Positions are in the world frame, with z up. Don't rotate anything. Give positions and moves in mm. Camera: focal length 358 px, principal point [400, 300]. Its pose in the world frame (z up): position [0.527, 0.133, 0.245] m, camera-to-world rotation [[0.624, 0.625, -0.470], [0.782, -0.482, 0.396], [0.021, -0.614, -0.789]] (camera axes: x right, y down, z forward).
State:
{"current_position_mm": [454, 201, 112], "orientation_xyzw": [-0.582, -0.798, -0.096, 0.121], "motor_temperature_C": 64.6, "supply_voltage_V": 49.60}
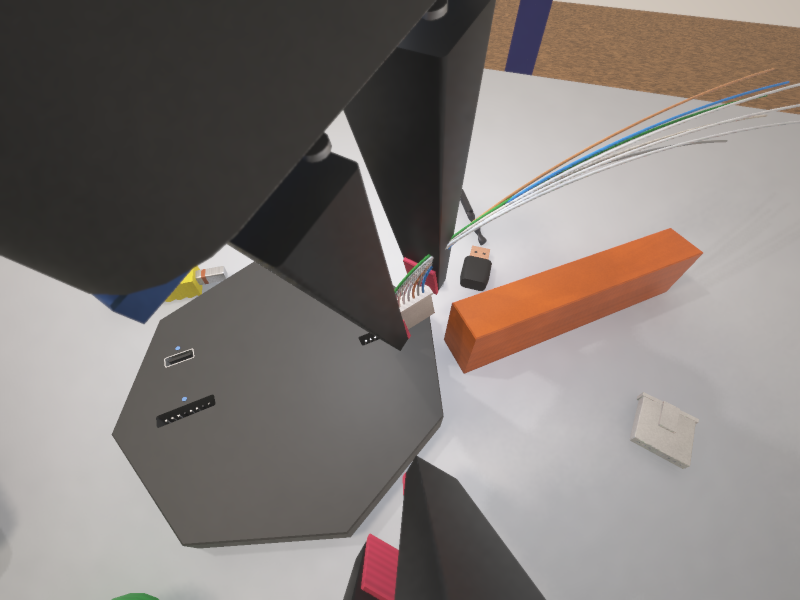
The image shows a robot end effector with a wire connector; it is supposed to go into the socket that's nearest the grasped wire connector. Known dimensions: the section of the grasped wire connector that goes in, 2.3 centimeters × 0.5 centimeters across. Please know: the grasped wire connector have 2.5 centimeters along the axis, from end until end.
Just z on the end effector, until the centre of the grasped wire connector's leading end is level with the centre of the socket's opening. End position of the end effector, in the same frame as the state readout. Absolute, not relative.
[454, 201, 108]

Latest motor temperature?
64.6 C

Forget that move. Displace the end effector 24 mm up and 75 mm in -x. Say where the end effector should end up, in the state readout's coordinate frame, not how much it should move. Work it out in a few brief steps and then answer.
Now at [454, 201, 112]
Move by [-75, 0, 24]
x: 454 - 75 = 379
y: 201 + 0 = 201
z: 112 + 24 = 136
So: [379, 201, 136]
